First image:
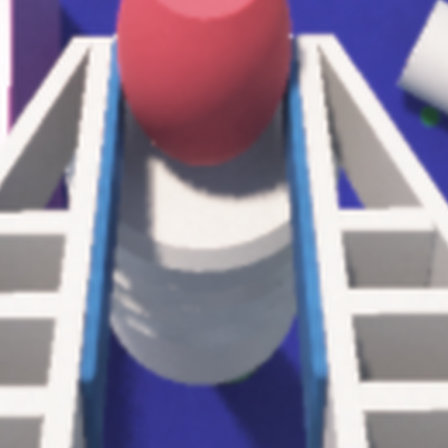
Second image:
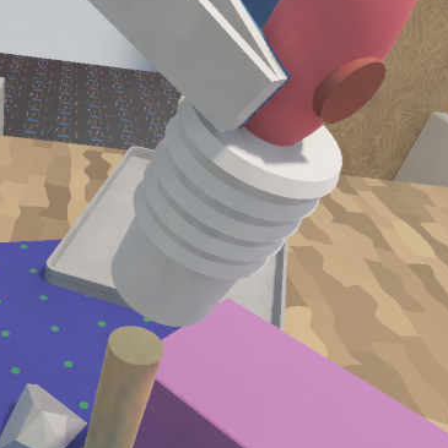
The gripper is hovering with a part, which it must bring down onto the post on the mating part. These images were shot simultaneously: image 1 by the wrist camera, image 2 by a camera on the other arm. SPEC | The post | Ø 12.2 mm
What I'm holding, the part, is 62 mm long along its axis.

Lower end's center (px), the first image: x=202, y=278
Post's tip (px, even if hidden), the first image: x=250, y=270
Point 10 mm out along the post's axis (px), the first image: x=253, y=260
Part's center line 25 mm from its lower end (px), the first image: x=203, y=177
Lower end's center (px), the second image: x=162, y=282
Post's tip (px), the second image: x=136, y=344
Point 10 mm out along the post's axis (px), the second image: x=146, y=309
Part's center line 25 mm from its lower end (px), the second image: x=224, y=189
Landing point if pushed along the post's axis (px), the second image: x=148, y=329
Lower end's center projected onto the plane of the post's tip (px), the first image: x=202, y=289
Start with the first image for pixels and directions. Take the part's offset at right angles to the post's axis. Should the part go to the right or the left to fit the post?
It should go to the right.
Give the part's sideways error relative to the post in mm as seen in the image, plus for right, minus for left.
-6 mm
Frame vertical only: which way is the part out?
Toward the bottom
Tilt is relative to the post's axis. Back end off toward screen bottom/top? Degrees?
Toward screen top, 15.9°
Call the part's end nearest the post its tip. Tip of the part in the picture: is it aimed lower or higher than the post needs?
lower
